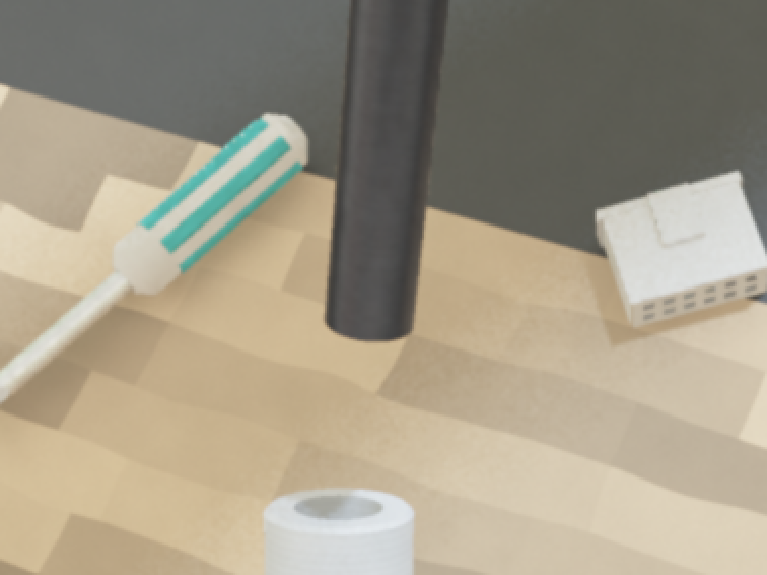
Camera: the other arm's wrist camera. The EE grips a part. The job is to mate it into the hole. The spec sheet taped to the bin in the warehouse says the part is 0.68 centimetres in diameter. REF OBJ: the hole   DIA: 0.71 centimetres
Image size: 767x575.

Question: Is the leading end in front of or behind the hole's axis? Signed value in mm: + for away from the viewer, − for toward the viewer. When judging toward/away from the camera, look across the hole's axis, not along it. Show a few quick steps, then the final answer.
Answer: Leading end at [368, 322], hole at [338, 507]
Gap along the axis ≈ 15.3 mm
Pushed straight in, it lands at [368, 520]
Its miss has a component of 12.7 px toward the viewer
Scale that way ≈ 3.62 px/mm
Offset = 12.7 / 3.62 = 3.5 mm
Answer: -3.5
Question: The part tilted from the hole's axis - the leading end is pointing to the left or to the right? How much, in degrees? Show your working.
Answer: Leading end at [368, 322]
20 mm back along its center line: [394, 60]
If it were straight, that would be at [370, 47]
The difference has a component of 23.0 px to the right
At about 14.18 px/mm, that's 23.0 / 14.18 = 1.6 mm
Its back end leans asin(1.6 / 20) = 5° that way, so its leading end points to the left
Answer: 5° left
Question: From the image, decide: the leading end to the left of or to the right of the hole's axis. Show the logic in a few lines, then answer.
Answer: Leading end at [368, 322], hole at [338, 507]
Gap along the axis ≈ 15.3 mm
Pushed straight in, it lands at [368, 520]
Its miss has a component of 29.3 px to the right
Scale that way ≈ 12.9 px/mm
Offset = 29.3 / 12.9 = 2.3 mm
Answer: Right
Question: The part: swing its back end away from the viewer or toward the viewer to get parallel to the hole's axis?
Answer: Away
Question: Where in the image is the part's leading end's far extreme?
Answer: [369, 303]
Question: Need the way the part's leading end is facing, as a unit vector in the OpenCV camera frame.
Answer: [-0.08, 0.87, 0.48]
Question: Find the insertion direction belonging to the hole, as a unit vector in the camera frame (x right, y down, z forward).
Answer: [0.00, 0.97, 0.24]
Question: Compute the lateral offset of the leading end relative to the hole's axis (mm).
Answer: 4.2
